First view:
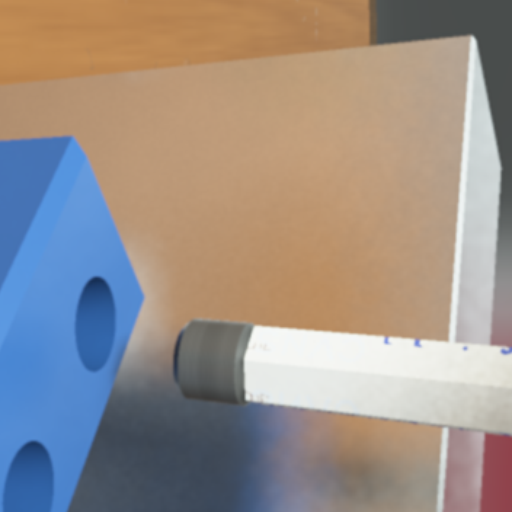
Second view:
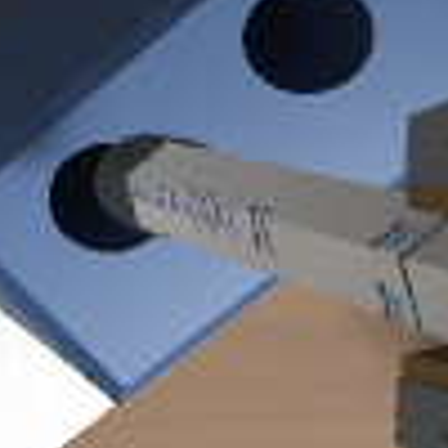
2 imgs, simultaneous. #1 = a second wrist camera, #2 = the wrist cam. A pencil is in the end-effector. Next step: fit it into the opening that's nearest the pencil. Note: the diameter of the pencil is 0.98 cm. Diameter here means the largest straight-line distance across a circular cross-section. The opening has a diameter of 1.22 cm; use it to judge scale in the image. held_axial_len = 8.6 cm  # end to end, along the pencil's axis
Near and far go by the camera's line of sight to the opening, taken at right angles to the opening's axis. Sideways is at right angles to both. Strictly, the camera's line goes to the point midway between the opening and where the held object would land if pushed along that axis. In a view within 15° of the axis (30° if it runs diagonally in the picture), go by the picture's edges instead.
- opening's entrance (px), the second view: [109, 197]
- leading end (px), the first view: [184, 357]
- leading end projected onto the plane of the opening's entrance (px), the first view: [98, 352]
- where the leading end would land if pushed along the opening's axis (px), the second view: [103, 164]
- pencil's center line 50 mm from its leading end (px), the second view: [443, 267]
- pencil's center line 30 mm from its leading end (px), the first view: [465, 387]
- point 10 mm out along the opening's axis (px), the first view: [172, 328]
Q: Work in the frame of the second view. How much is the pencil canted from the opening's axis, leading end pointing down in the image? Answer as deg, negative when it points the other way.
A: 2
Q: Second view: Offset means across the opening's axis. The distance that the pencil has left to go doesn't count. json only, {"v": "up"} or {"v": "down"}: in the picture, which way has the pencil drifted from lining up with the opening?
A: {"v": "up"}
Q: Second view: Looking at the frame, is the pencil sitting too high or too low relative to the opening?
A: Too high
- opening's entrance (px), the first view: [96, 324]
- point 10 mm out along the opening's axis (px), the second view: [146, 214]
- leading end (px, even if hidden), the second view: [144, 180]
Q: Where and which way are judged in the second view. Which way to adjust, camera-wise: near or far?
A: Far.
